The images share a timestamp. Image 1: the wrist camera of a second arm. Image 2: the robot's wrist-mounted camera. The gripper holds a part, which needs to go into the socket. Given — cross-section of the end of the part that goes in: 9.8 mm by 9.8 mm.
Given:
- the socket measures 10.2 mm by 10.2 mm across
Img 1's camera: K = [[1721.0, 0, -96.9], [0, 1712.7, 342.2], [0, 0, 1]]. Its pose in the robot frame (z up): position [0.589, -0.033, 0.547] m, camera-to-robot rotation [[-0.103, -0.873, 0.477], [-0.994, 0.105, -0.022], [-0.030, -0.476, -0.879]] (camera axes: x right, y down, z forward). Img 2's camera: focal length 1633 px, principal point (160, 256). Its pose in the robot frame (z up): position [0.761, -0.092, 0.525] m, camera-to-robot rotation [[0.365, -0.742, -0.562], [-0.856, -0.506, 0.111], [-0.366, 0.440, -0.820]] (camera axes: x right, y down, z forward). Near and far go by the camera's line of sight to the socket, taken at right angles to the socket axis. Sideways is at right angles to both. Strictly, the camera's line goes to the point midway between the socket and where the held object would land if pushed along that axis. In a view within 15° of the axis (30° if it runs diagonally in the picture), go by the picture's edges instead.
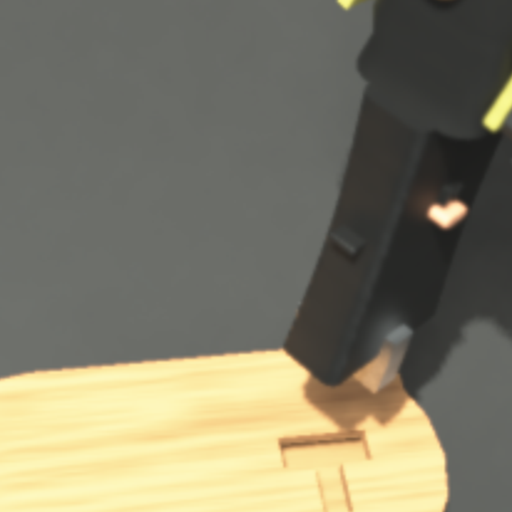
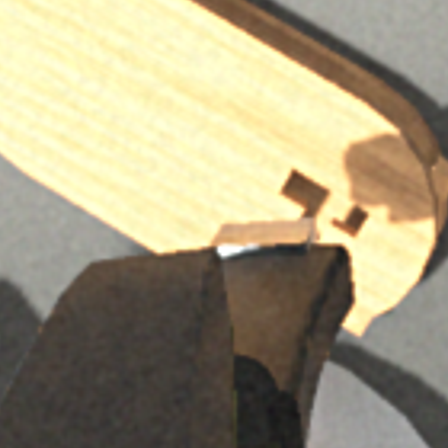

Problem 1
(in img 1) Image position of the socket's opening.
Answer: (330, 473)
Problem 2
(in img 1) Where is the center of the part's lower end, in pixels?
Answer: (348, 359)
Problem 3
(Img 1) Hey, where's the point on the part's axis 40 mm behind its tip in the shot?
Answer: (452, 77)
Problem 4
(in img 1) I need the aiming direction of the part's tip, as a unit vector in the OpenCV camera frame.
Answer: [-0.03, 0.64, 0.77]
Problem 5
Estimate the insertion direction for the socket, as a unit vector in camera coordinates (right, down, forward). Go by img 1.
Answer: [0.03, 0.48, 0.88]
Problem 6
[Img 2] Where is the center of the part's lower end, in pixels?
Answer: (275, 263)
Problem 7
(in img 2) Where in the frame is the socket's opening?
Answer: (312, 224)
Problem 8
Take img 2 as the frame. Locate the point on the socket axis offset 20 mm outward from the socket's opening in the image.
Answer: (256, 305)
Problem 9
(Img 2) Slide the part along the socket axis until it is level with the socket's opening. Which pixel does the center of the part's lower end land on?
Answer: (326, 189)
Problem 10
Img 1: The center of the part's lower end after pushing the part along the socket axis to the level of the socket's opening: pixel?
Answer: (316, 435)
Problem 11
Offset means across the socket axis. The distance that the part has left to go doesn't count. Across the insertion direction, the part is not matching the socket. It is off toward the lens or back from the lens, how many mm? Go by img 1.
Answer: Back from the lens, 3.9 mm.
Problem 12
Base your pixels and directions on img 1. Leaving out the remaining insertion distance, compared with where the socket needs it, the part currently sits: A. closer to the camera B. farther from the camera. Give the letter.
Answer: B
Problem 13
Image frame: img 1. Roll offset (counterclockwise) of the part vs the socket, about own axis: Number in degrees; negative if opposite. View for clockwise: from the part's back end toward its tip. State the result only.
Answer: +35
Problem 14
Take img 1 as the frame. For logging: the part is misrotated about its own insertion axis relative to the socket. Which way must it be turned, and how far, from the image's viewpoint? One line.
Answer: clockwise 35 degrees
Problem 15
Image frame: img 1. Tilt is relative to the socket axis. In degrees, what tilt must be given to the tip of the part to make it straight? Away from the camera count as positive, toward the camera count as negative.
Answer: +11°
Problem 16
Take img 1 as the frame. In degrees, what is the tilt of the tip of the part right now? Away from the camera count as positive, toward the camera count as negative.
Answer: -11°
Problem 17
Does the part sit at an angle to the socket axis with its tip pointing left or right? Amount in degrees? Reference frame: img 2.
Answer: Left, 4°
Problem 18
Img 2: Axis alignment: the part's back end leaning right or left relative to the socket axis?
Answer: Right
